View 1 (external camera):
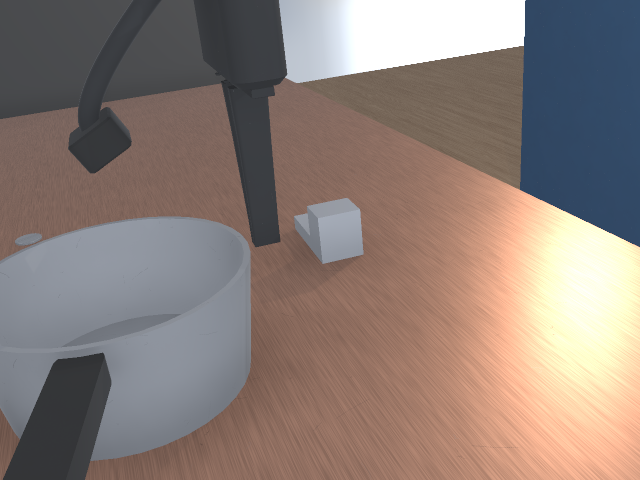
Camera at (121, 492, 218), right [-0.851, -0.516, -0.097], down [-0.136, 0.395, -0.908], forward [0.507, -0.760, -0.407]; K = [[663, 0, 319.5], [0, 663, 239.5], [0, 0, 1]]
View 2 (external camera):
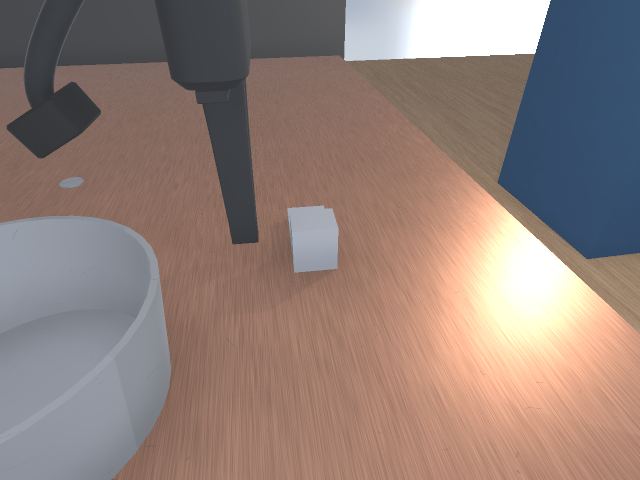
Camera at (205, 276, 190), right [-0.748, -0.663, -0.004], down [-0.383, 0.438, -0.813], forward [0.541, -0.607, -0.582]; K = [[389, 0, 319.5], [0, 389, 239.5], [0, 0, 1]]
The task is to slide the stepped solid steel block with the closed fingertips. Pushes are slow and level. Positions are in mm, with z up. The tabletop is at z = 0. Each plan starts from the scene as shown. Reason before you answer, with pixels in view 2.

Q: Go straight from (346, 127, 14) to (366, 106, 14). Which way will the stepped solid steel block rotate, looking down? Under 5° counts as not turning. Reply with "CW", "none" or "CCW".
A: Center of mass: (311, 235)
Path: (311, 273) to (311, 248)
The line of the push goes through the center of mass.
That leaves almost no lever to turn it.
Answer: none

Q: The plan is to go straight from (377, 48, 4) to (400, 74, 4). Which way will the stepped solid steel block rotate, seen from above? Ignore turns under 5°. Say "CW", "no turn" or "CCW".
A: Center of mass: (311, 235)
Path: (347, 222) to (307, 225)
Looking along the push, its line passes 28 mm right of the center of mass.
Pushing on the right turns it counterclockwise.
Answer: CCW

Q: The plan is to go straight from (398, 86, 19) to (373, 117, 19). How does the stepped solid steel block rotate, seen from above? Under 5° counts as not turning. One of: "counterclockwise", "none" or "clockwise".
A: Center of mass: (311, 235)
Path: (299, 217) to (293, 246)
Looking along the push, its line passes 11 mm right of the center of mass.
Pushing on the right turns it counterclockwise.
Answer: counterclockwise

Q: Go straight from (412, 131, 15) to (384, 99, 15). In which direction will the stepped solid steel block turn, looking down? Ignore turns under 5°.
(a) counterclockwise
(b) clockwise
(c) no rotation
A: Center of mass: (311, 235)
Path: (245, 238) to (300, 234)
The line of the push goes through the center of mass.
That leaves almost no lever to turn it.
Answer: c

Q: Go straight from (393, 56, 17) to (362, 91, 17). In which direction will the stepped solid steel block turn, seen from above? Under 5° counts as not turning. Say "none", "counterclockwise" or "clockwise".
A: Center of mass: (311, 235)
Path: (327, 207) to (328, 238)
Looking along the push, its line passes 13 mm left of the center of mass.
Pushing on the left turns it clockwise.
Answer: clockwise
